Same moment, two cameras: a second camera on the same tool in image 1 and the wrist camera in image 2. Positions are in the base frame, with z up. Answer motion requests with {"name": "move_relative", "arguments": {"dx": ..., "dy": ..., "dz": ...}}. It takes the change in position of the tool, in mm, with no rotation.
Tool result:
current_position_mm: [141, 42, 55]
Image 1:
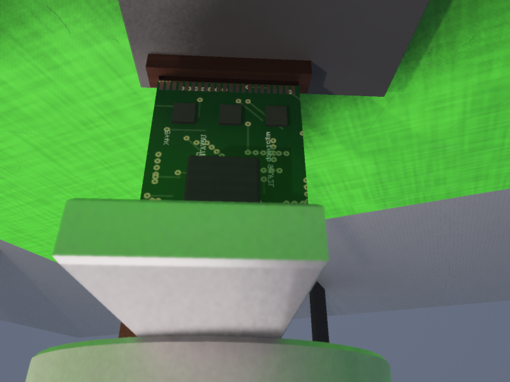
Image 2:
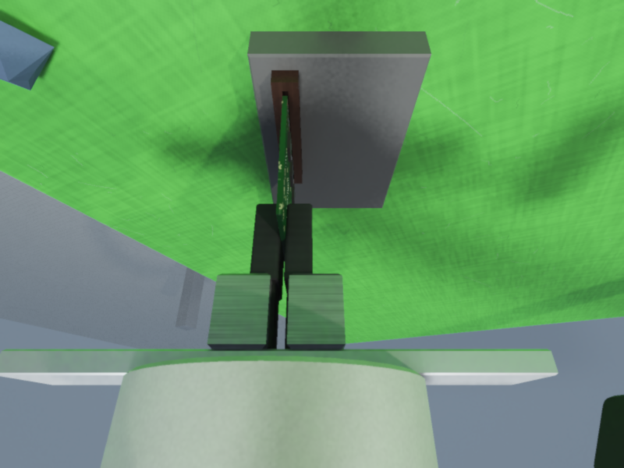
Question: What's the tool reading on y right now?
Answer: 42
